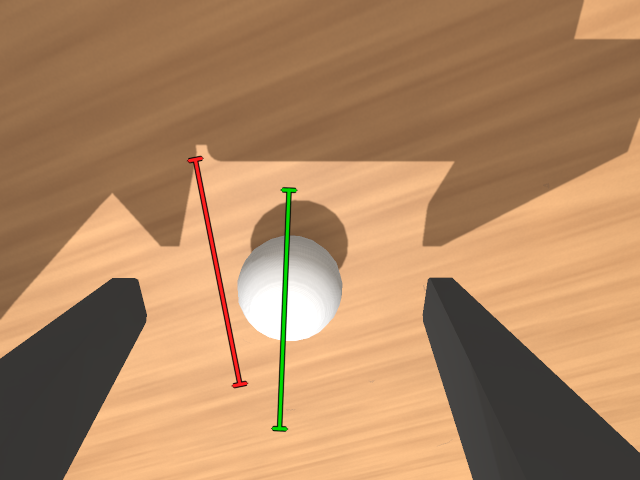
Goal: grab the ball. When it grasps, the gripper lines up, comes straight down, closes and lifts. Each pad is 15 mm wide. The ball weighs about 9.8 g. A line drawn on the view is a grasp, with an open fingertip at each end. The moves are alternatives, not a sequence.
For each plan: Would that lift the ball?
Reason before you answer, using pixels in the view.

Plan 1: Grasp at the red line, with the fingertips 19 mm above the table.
Open fingertips: [195, 159] and [239, 384]
Way in: clear.
The fingers overlap it by 6 mm from their tips.
They only catch its edge, so the first finger pushes it aside.
Answer: No

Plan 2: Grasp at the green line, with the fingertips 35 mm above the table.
Open fingertips: [279, 428] and [289, 190]
Way in: clear.
Between the pads: nothing. They close 4 mm short of it.
Answer: No
